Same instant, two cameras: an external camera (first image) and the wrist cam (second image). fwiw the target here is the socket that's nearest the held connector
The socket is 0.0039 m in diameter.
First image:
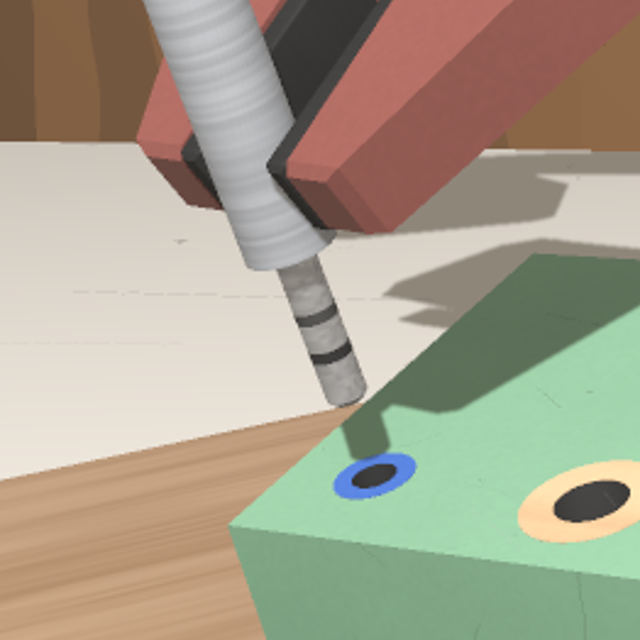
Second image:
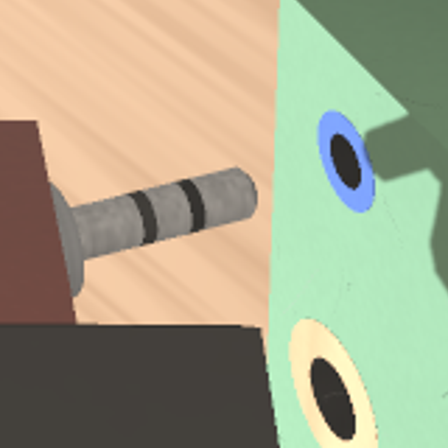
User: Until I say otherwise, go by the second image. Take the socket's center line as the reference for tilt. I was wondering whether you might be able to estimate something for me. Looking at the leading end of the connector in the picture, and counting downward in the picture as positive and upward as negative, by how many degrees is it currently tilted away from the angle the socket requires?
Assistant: +3°

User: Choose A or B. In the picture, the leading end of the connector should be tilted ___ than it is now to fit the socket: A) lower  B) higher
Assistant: B

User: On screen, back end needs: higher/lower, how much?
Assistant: Lower, 3°

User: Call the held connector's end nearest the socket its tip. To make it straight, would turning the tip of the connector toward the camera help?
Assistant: Yes

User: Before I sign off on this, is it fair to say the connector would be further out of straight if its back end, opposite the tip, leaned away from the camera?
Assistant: No
